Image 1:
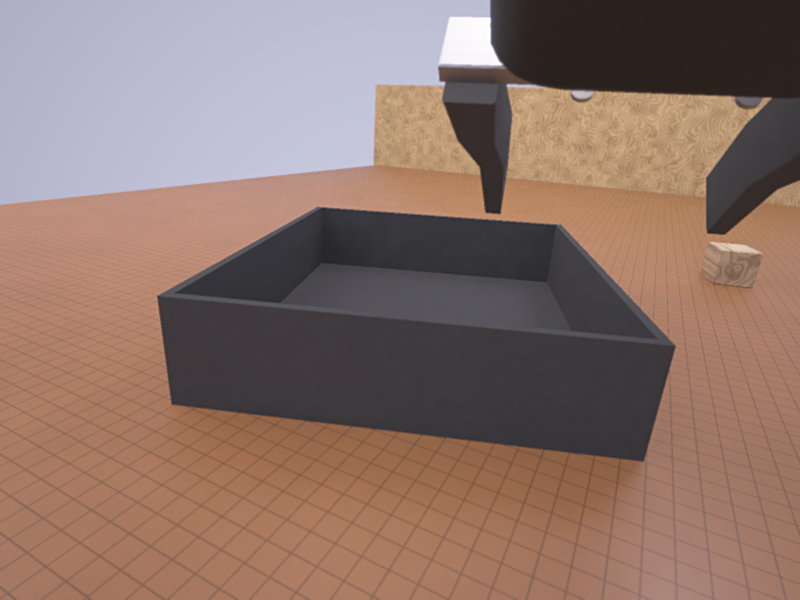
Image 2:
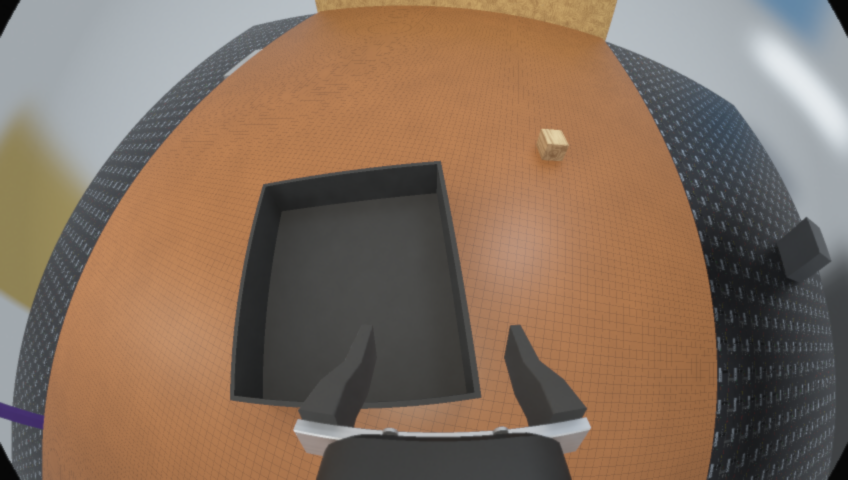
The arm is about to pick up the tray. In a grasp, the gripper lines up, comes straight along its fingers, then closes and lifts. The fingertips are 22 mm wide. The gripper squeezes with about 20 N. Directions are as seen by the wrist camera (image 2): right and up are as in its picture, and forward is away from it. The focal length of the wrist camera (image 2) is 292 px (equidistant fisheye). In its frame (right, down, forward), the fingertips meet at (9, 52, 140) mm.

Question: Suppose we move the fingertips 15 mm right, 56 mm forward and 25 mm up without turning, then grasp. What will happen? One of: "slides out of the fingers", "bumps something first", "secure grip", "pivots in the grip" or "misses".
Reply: pivots in the grip

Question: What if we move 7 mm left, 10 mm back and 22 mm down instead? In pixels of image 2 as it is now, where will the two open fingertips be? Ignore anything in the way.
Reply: (359, 387) and (494, 389)

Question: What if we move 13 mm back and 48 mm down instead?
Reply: (376, 432) and (504, 431)

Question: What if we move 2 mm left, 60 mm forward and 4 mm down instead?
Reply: (386, 319) and (481, 319)

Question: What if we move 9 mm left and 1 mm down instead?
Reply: (357, 342) and (489, 344)

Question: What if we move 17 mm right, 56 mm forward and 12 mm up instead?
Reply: (413, 298) and (509, 297)

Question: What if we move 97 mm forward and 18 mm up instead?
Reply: (393, 281) and (475, 281)

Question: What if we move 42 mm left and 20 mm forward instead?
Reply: (312, 327) and (424, 332)
